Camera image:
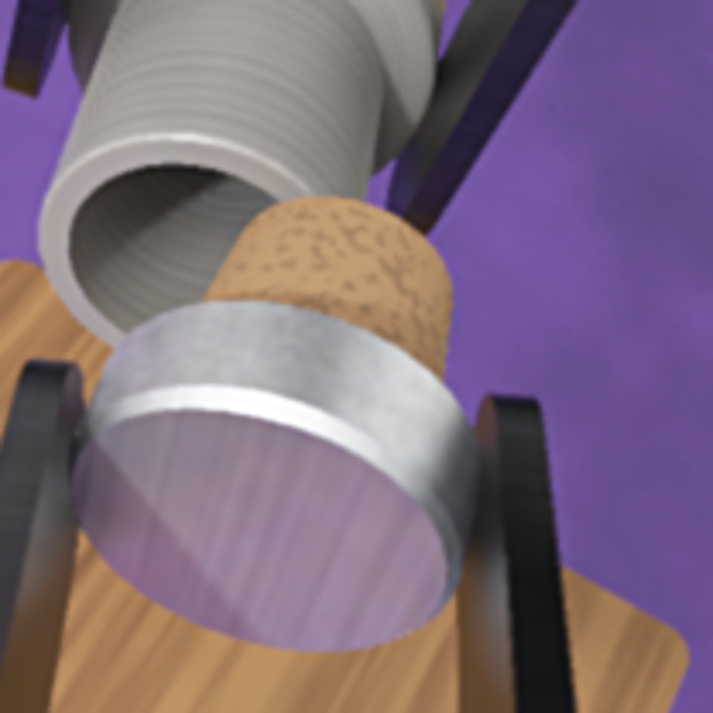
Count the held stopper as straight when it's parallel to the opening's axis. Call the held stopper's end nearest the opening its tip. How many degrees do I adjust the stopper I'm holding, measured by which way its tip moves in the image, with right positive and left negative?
-6°
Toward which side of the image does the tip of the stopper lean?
Right
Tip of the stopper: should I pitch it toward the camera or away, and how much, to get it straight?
Away, 3°
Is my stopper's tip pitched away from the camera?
No.
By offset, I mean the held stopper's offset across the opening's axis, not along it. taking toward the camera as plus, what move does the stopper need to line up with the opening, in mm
-4.6 mm
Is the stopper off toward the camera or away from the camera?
toward the camera
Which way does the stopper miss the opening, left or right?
right
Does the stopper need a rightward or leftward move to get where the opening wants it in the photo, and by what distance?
Leftward, 14.2 mm
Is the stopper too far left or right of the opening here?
right
